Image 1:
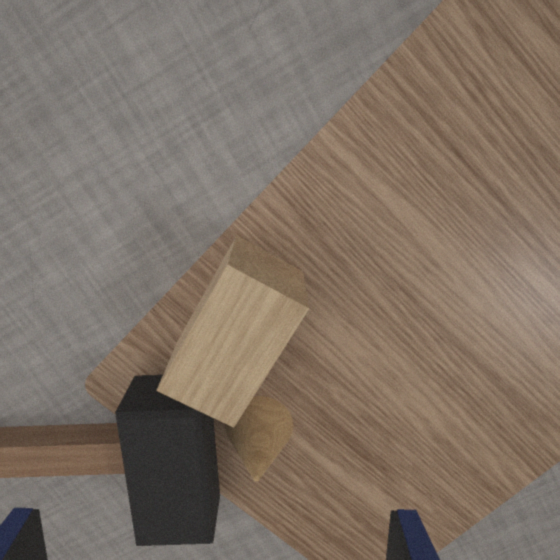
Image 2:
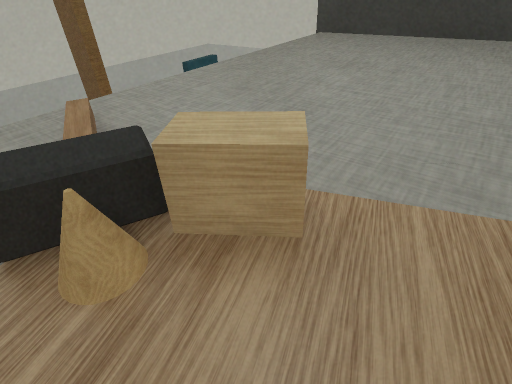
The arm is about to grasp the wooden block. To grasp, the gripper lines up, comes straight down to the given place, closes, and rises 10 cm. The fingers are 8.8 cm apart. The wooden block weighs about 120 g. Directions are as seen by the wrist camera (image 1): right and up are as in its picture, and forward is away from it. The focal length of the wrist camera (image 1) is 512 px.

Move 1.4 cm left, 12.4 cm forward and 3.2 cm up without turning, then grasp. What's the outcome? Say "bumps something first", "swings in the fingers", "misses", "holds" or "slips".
holds

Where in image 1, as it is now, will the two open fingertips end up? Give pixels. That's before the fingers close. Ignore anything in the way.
[131, 346] and [308, 347]

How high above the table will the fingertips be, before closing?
5.2 cm

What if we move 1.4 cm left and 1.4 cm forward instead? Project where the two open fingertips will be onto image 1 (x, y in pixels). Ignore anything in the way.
[18, 511] and [328, 512]
